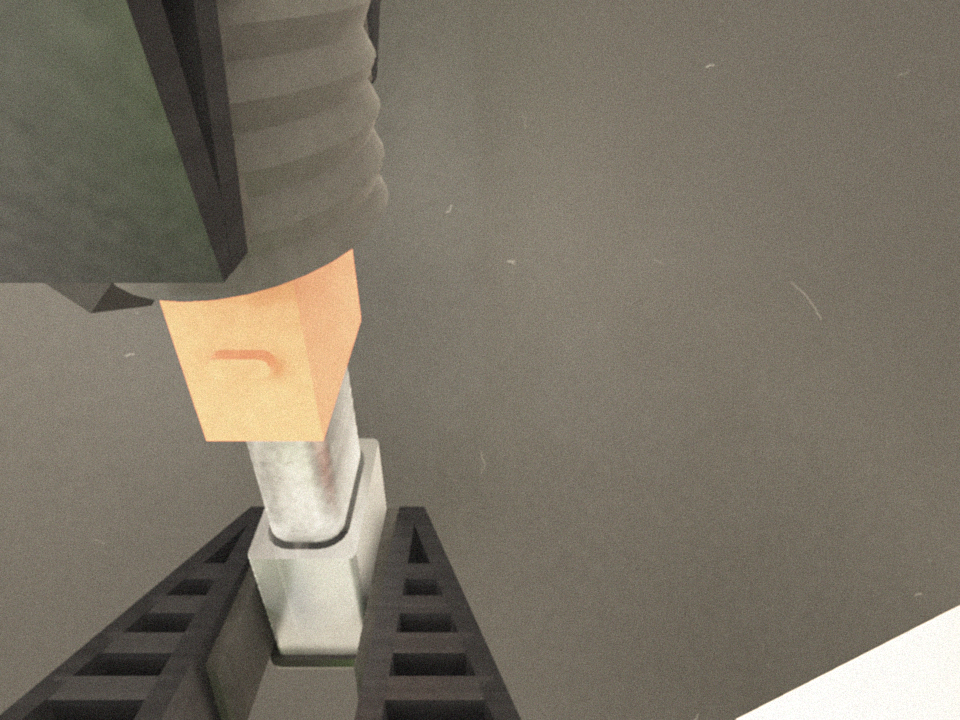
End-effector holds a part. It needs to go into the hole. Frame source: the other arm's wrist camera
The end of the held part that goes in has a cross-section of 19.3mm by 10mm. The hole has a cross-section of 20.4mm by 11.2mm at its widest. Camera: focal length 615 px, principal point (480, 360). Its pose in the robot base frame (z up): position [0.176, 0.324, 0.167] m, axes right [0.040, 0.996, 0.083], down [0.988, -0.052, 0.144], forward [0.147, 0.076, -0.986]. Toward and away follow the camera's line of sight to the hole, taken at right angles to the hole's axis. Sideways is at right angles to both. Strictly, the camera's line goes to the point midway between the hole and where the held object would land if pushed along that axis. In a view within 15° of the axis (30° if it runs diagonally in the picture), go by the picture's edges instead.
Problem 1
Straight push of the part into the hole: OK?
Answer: Yes. It's lined up and straight, so push it straight in.
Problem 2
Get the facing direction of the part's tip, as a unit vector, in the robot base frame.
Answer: [0.90, 0.00, -0.44]
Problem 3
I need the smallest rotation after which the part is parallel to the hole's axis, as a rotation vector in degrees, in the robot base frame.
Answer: [0, 0, 0]
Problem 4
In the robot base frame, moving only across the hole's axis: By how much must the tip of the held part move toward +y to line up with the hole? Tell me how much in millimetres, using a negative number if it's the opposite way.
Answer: 0.0
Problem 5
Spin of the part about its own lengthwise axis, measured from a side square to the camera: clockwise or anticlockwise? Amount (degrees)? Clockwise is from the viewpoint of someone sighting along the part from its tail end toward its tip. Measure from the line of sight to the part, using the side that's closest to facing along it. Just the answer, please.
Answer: Clockwise, 20°
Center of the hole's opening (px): (319, 492)
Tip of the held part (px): (319, 491)
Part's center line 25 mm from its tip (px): (289, 348)
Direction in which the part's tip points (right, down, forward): [0.00, 0.83, 0.56]
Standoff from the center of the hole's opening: 0.1 mm
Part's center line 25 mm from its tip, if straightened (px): (289, 348)
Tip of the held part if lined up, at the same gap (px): (319, 491)
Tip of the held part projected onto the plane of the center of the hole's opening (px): (319, 492)
